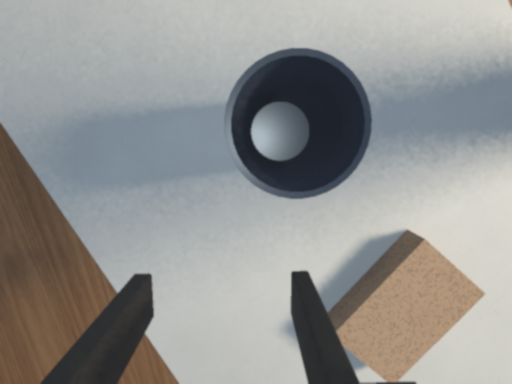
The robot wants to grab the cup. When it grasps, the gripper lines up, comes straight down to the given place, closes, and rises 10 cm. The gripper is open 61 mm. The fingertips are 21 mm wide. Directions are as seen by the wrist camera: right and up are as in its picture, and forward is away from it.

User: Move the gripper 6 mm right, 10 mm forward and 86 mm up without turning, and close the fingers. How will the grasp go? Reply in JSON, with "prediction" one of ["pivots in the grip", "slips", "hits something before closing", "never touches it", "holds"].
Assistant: {"prediction": "never touches it"}
